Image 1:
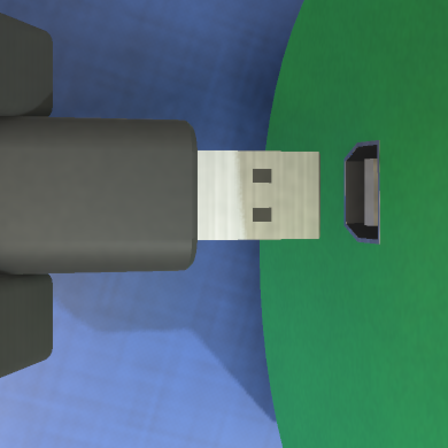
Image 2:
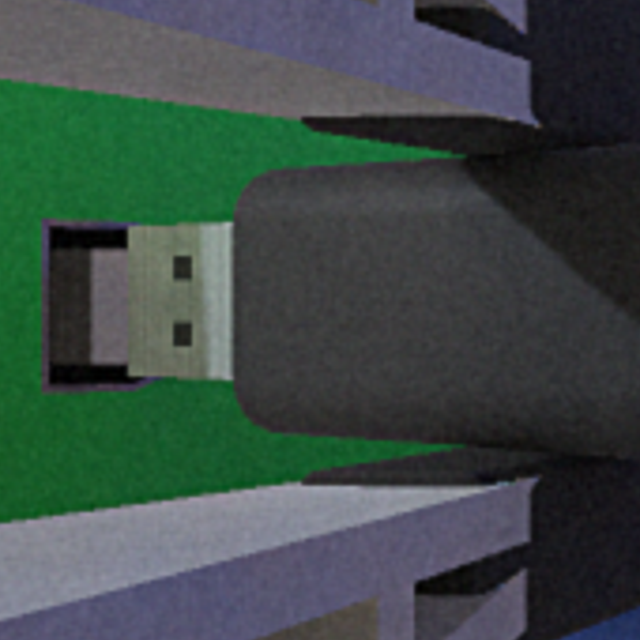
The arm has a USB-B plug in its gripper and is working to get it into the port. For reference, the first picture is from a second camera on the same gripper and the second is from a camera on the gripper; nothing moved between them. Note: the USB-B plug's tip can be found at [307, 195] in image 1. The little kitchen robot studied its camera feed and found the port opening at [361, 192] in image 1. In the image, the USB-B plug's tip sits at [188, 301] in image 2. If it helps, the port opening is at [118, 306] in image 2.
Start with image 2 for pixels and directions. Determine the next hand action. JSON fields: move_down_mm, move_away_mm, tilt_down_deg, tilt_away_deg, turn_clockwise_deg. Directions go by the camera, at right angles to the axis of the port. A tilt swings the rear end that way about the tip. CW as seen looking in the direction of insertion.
{"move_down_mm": 0.3, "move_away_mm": -1.2, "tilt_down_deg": 0, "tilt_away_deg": 1, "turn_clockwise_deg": 0}
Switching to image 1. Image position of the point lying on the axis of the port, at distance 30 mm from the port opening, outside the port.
[43, 193]
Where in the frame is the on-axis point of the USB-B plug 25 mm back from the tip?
[41, 195]
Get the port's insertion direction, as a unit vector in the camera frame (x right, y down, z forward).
[0.95, 0.00, 0.31]
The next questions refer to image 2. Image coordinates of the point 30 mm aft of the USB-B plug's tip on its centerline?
[539, 301]
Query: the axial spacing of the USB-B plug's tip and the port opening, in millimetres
5.1 mm
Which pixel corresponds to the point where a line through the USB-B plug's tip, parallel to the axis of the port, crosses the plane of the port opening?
[138, 301]
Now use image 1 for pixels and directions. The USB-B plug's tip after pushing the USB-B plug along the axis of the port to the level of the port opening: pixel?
[356, 195]
